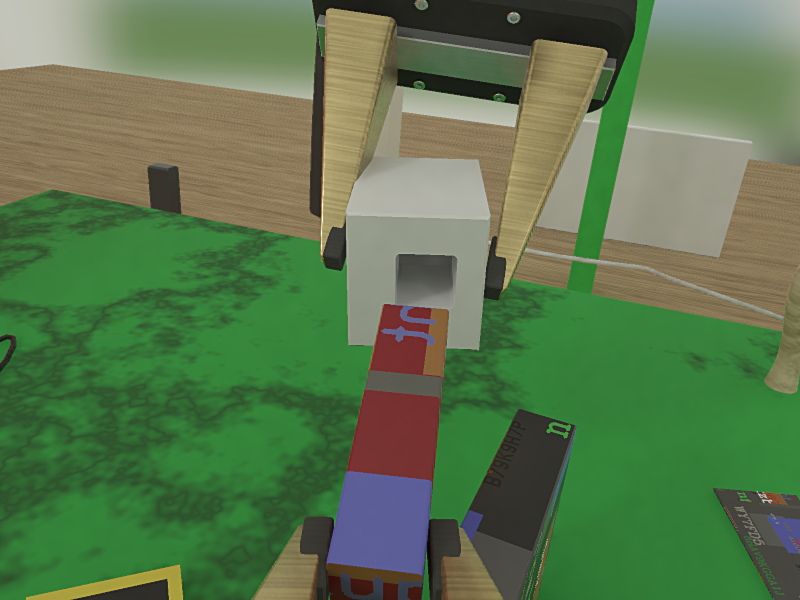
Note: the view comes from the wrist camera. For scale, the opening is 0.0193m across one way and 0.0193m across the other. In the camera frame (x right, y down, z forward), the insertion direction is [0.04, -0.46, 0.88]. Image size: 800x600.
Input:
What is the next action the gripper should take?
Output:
Swing the held square piece's rear end 5 degrees right and 12 degrees towards the camera, pivoting on its tip. Move the held square piece 3 mm right. Then push it straight in.
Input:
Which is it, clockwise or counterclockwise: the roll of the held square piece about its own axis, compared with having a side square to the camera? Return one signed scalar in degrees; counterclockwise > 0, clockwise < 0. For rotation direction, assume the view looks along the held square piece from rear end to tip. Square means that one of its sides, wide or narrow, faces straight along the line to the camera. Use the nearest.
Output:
5
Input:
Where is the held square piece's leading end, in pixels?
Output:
(414, 331)
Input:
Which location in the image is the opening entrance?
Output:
(425, 282)
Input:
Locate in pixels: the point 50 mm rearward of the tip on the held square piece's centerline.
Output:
(391, 484)
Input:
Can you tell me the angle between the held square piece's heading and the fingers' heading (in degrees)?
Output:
20 degrees
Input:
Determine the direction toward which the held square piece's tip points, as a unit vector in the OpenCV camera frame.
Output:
[0.12, -0.63, 0.76]
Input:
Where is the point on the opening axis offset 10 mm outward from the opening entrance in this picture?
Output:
(425, 297)
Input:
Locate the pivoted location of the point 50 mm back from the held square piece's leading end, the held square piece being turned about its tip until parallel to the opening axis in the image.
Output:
(410, 453)
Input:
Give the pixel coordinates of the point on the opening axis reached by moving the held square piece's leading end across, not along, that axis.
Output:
(424, 332)
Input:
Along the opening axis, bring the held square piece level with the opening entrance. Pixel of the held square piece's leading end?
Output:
(416, 281)
